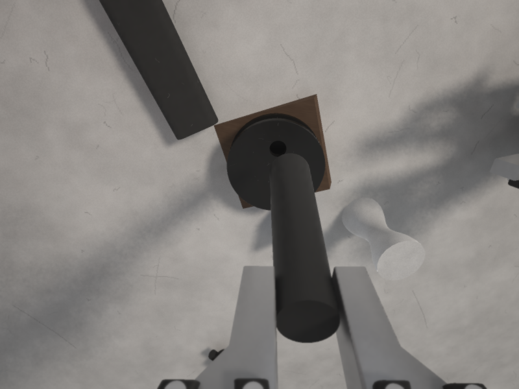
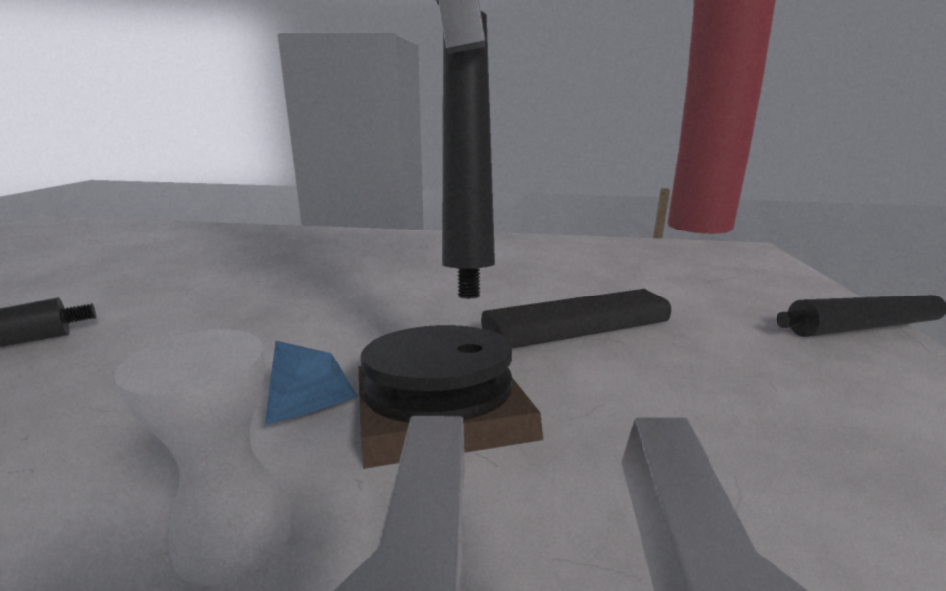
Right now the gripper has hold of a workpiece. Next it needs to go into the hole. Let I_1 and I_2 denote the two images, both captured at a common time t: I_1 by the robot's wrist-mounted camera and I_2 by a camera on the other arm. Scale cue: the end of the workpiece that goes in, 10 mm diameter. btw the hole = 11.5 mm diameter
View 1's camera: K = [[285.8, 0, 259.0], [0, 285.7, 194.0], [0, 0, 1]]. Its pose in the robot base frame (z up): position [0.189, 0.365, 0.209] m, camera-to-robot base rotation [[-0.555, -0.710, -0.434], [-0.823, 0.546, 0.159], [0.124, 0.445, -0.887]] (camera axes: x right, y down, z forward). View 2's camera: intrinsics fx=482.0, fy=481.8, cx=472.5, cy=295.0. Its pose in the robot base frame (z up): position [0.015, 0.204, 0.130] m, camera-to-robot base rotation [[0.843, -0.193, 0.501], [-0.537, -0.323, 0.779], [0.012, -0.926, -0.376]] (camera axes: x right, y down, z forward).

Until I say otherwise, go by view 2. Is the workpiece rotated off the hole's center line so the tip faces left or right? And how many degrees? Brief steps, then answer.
Tip at (469, 296)
50 mm back along its center line: (467, 178)
If it were straight, that would be at (466, 178)
The difference has a component of 1.3 px right
At about 2.44 px/mm, that's 1.3 / 2.44 = 0.5 mm
Its rear end leans asin(0.5 / 50) = 1° that way, so its tip points left
=> left, 1°

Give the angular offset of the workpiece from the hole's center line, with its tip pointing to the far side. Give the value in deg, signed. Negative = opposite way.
-2

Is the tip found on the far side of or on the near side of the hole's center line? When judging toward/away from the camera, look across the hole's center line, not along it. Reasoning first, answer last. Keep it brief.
View 2: tip at (469, 296), hole at (469, 348)
View 1: tip at (288, 162), hole at (277, 148)
Let g be the gap along the axis, d the offset away from view 2's camera, and s the offset to the right in view 2
s ≈ 0.2 mm
In view 2 it looks 22.1 mm out along the axis: 0.94 g + 0.35 d = 22.1
In view 1 it looks 5.2 mm across the axis (right is positive): -0.99 d + 0.11 s = 5.2
Solving: g = 25.5 mm, d = -5.2 mm
=> near side

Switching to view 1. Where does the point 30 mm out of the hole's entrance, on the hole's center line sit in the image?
(280, 166)

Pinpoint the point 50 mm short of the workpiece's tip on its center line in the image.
(293, 204)

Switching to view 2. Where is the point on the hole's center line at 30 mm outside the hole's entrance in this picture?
(468, 284)

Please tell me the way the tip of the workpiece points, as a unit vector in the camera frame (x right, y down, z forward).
[0.01, 0.98, 0.21]

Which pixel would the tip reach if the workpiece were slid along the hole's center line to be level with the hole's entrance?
(470, 352)

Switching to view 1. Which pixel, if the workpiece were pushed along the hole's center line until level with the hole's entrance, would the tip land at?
(285, 148)

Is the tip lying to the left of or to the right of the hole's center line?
right

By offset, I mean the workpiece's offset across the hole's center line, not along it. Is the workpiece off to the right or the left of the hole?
It's off to the right.
